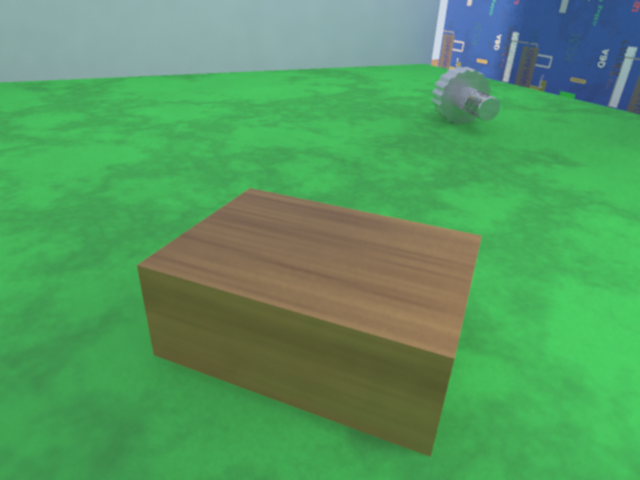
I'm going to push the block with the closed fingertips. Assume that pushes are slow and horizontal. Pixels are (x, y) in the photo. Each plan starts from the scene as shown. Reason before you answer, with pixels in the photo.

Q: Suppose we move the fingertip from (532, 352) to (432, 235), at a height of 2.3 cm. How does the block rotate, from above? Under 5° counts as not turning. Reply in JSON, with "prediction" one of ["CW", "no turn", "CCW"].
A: Center of mass: (321, 294)
Looking along the push, its line passes 4.9 cm right of the center of mass.
Pushing on the right turns it counterclockwise.
Answer: {"prediction": "CCW"}

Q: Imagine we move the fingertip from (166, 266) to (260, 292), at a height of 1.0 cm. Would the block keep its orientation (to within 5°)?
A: Center of mass: (321, 294)
Looking along the push, its line passes 0.1 cm left of the center of mass.
That leaves almost no lever to turn it.
Answer: Yes

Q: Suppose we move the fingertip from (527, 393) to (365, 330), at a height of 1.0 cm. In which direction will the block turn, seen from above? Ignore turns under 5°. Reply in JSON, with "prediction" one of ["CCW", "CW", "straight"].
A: Center of mass: (321, 294)
Looking along the push, its line passes 0.1 cm left of the center of mass.
That leaves almost no lever to turn it.
Answer: {"prediction": "straight"}

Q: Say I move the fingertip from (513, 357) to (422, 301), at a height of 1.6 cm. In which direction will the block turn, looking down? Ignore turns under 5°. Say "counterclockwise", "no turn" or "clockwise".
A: Center of mass: (321, 294)
Looking along the push, its line passes 2.6 cm right of the center of mass.
Pushing on the right turns it counterclockwise.
Answer: counterclockwise

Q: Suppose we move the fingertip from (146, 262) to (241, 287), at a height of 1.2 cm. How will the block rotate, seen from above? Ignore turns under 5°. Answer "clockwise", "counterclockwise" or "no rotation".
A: Center of mass: (321, 294)
The line of the push goes through the center of mass.
That leaves almost no lever to turn it.
Answer: no rotation

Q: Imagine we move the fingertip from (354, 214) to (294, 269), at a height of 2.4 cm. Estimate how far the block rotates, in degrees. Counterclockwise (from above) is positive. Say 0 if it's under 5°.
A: Center of mass: (321, 294)
Looking along the push, its line passes 1.0 cm right of the center of mass.
Pushing on the right turns it counterclockwise.
Answer: 20

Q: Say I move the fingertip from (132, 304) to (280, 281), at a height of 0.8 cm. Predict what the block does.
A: Center of mass: (321, 294)
Looking along the push, its line passes 2.5 cm left of the center of mass.
Pushing on the left turns it clockwise.
Answer: It slides, and turns clockwise by about 20° (seen from above).

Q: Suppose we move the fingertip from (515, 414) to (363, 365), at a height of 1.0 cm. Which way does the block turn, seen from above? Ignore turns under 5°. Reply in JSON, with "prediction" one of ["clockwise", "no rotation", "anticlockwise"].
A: Center of mass: (321, 294)
Looking along the push, its line passes 1.9 cm left of the center of mass.
Pushing on the left turns it clockwise.
Answer: {"prediction": "clockwise"}
